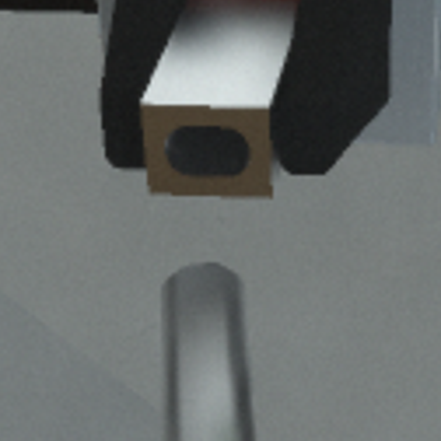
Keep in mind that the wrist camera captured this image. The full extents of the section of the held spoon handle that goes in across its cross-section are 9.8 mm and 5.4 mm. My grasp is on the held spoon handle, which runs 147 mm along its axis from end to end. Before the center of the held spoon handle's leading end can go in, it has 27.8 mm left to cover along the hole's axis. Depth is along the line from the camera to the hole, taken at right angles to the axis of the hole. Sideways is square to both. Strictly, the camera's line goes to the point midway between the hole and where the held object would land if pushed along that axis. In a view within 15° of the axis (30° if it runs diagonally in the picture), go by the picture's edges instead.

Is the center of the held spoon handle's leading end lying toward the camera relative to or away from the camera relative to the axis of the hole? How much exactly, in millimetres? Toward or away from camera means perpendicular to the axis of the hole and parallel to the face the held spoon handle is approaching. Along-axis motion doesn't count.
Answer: away, 0.6 mm
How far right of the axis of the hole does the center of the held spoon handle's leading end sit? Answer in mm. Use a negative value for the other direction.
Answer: +4.3
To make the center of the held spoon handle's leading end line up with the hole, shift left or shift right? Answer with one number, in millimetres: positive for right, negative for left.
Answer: -4.3
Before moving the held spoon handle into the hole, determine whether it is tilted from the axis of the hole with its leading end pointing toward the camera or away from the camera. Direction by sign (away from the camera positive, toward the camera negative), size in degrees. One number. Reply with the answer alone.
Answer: +4.9
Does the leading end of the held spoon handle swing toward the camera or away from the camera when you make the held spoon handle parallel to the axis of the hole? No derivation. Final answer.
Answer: toward
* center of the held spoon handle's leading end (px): [201, 276]
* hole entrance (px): [207, 151]
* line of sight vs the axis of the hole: 26.1°
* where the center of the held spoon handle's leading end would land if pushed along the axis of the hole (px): [237, 169]
